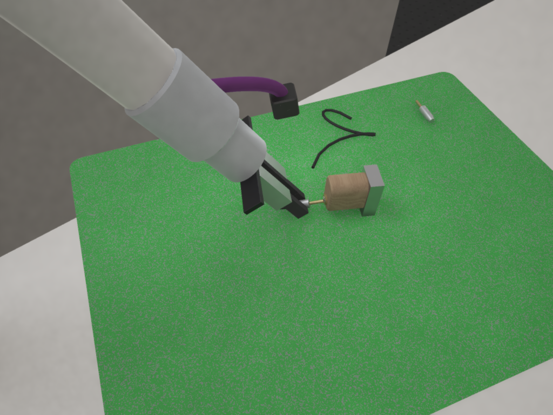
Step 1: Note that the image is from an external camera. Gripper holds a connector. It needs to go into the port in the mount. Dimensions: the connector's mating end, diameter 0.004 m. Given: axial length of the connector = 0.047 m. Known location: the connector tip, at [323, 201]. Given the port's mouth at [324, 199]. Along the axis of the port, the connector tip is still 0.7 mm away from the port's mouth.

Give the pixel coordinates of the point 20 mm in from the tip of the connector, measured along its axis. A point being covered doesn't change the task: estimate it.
[307, 203]

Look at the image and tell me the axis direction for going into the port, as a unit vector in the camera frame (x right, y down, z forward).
[0.99, -0.09, 0.10]

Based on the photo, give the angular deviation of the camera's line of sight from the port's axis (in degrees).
78 degrees

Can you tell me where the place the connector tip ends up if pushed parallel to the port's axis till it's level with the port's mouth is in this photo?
[324, 200]

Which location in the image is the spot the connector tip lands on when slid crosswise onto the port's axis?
[323, 199]

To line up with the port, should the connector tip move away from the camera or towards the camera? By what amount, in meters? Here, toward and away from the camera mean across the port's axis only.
Hard to tell from this view: somewhere between 0.0060 m towards and 0.0180 m away. I'd look again from closer, or from another side.

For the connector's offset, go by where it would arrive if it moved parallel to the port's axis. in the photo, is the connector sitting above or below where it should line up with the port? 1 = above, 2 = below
2

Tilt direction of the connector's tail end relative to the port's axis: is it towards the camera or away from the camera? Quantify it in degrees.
Hard to tell from this view: somewhere between 8 degrees away and 64 degrees away. I'd look again from closer, or from another side.

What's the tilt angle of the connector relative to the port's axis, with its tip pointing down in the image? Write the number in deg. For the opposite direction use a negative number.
-4

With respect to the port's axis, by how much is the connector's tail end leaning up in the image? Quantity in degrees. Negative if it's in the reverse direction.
-4
